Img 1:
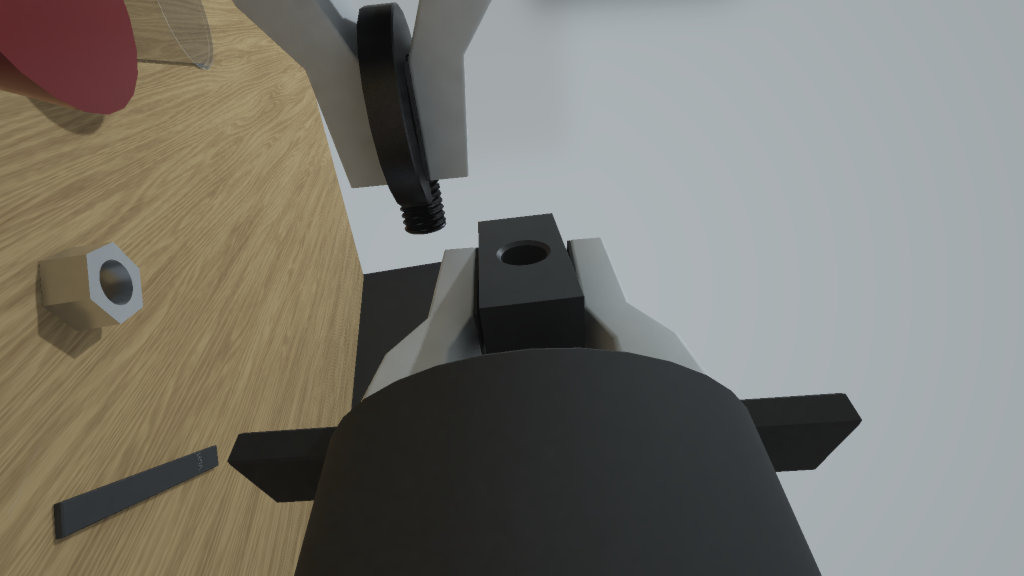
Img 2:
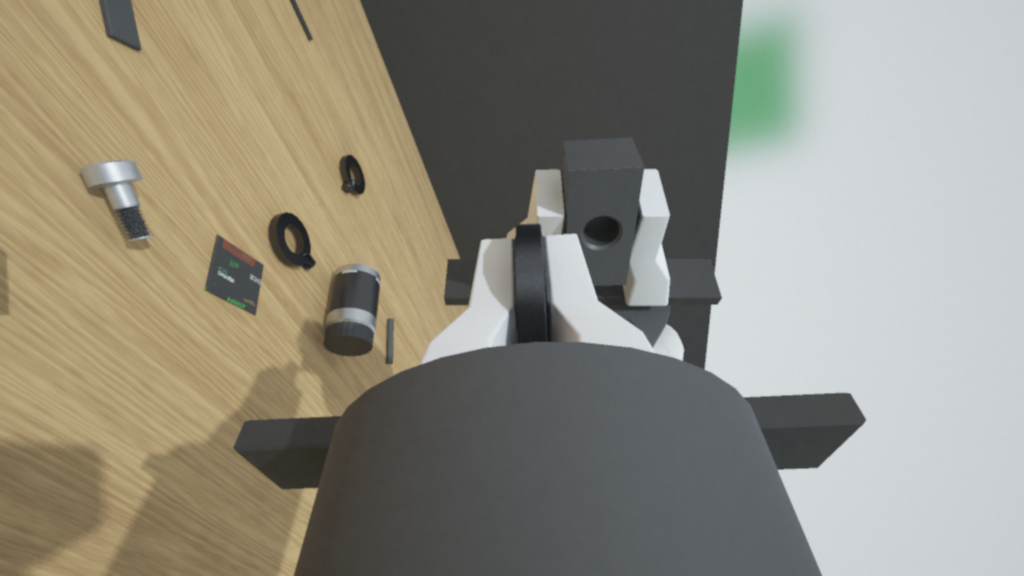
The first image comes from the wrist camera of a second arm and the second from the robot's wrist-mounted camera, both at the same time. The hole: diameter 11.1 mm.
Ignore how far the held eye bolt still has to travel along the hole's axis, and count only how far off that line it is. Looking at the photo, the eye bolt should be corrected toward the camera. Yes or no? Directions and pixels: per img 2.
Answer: No
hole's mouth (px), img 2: (601, 233)
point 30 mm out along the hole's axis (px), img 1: (511, 121)
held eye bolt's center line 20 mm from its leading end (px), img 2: (531, 287)
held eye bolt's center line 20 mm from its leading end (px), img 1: (408, 138)
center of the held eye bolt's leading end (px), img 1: (426, 227)
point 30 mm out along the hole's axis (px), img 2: (617, 300)
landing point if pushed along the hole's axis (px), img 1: (432, 257)
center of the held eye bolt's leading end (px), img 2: (530, 244)
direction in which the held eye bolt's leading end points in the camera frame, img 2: [0.01, -0.63, 0.78]
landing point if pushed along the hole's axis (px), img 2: (530, 228)
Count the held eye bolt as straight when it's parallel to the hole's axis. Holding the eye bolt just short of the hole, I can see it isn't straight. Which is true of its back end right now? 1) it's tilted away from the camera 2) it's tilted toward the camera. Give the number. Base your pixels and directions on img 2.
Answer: 2
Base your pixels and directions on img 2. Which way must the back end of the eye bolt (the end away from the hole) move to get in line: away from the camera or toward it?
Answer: Away from the camera
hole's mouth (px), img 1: (523, 252)
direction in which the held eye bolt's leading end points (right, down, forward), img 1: [0.10, 0.87, 0.48]
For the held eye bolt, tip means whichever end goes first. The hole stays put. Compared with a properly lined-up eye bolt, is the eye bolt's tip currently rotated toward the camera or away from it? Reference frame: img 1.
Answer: The tip is rotated 3° toward the camera.
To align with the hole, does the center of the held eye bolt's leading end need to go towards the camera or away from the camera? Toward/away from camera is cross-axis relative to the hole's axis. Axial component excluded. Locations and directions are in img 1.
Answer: towards
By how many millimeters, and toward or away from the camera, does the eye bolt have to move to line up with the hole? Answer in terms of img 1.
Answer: 4.1 mm toward the camera.
